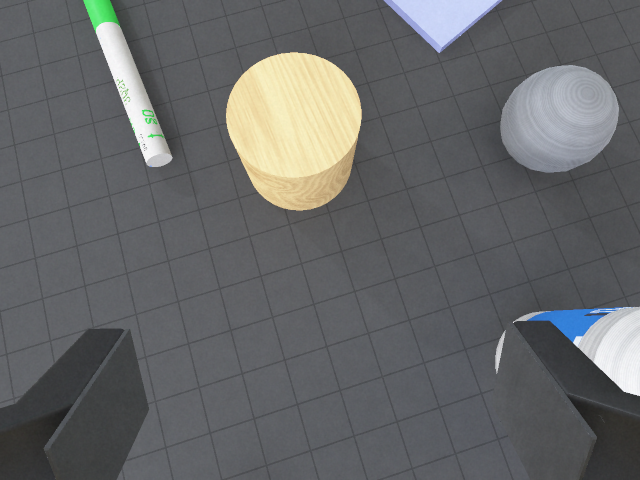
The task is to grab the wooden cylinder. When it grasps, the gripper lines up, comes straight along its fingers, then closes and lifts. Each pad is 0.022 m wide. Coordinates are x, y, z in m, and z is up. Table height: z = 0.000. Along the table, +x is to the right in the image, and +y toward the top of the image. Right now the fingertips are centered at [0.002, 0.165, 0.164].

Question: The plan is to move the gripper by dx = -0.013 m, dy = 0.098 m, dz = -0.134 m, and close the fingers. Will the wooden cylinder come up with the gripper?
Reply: Yes.

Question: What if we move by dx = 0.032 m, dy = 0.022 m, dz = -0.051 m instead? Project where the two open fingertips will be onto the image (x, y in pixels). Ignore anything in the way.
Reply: [302, 287] and [524, 283]

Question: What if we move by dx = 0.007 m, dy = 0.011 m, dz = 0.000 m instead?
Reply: [177, 318] and [527, 312]
